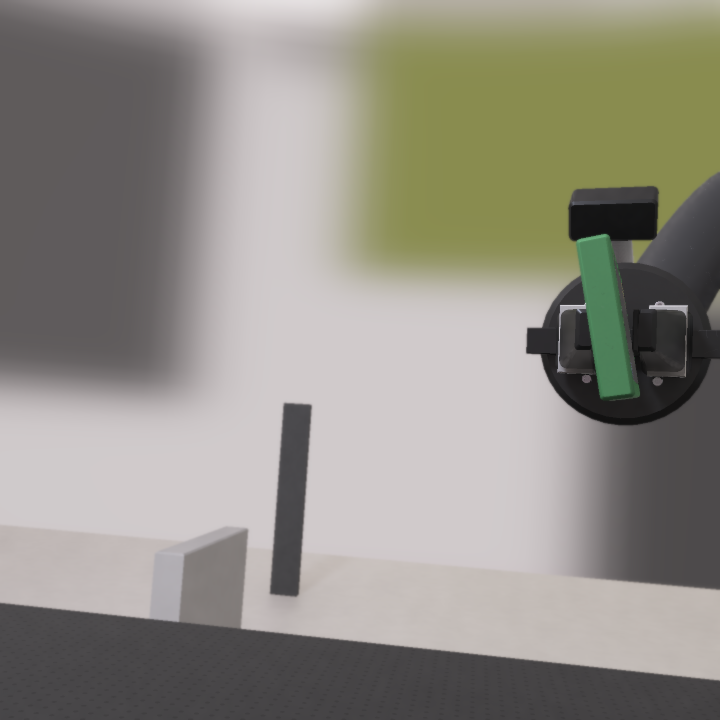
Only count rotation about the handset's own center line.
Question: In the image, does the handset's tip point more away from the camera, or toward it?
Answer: toward
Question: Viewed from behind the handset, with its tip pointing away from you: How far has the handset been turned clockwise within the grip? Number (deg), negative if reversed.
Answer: 10.5
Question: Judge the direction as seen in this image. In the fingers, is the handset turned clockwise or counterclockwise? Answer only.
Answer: counterclockwise
